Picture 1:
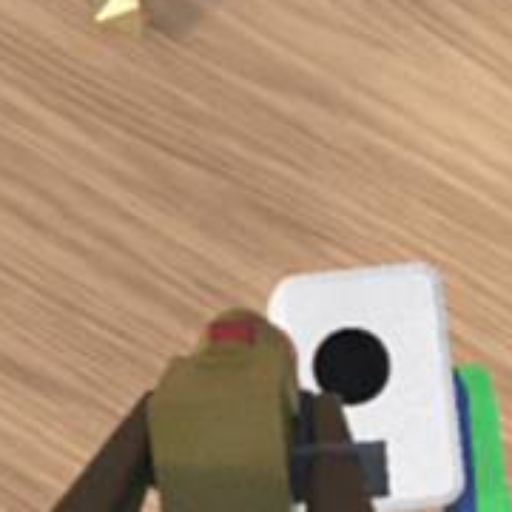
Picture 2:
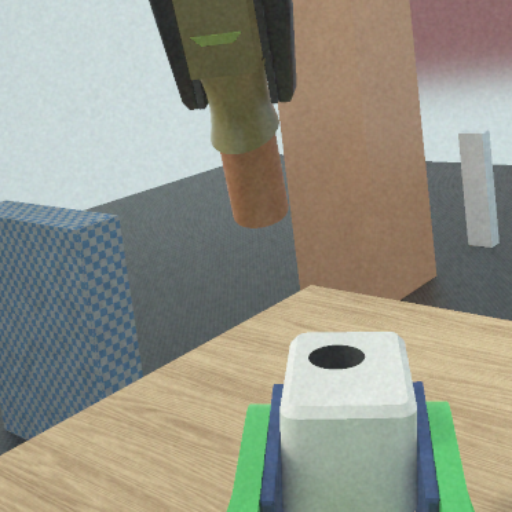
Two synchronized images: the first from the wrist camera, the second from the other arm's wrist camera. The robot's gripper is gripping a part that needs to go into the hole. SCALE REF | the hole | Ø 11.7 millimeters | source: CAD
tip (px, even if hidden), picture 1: (254, 360)
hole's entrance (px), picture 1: (351, 366)
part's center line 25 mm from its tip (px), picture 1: (242, 417)
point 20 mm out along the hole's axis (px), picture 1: (364, 363)
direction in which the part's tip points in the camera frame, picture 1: [0.02, -0.28, 0.96]
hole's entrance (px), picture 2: (336, 356)
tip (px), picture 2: (261, 214)
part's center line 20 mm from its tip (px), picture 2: (244, 124)
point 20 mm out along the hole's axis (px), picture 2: (335, 261)
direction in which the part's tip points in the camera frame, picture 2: [0.12, 0.92, 0.37]
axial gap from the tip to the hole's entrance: 29.5 mm
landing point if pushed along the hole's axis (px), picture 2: (265, 354)
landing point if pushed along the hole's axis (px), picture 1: (249, 365)

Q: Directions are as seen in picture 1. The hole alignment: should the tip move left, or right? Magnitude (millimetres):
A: 14.9 mm right

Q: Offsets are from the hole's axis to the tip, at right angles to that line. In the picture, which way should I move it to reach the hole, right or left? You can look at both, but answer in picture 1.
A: right

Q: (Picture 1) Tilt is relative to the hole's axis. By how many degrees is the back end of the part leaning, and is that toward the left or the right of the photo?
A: 5°, toward the left.

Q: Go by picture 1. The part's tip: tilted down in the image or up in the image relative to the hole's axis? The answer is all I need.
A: up

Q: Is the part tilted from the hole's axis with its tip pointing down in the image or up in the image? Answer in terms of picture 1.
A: up

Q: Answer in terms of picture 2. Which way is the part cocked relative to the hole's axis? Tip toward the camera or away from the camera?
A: away

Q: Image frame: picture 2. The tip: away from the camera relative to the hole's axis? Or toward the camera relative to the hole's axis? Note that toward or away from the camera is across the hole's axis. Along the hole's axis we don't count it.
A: away

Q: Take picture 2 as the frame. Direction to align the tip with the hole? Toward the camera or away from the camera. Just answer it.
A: toward
